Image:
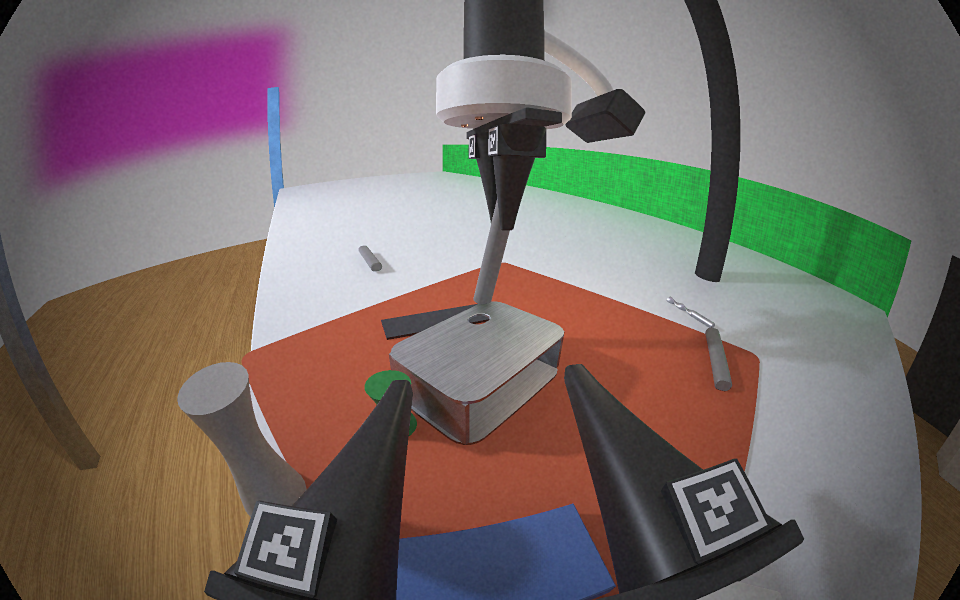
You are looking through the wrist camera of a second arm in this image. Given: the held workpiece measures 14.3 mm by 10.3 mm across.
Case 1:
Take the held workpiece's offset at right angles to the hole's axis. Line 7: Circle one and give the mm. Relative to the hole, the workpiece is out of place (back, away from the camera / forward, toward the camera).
Back, away from the camera, 24.4 mm

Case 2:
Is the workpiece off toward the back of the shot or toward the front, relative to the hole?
Toward the back

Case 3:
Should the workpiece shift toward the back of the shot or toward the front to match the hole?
Toward the front

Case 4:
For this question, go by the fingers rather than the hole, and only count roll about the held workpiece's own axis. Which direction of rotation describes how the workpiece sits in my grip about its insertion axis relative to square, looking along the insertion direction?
Counterclockwise

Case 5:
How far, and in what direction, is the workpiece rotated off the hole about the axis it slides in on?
10 degrees clockwise

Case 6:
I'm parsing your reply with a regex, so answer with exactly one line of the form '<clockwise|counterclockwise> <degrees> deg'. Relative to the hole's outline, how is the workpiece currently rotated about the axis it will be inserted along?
clockwise 10 deg

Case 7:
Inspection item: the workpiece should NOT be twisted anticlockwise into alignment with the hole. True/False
False

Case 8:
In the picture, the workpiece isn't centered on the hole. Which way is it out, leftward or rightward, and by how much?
Rightward, 1.8 mm

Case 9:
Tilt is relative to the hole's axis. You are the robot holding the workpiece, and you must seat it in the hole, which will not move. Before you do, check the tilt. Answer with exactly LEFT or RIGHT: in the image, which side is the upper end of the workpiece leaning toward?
RIGHT

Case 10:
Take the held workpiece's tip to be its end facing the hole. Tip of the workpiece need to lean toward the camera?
Yes
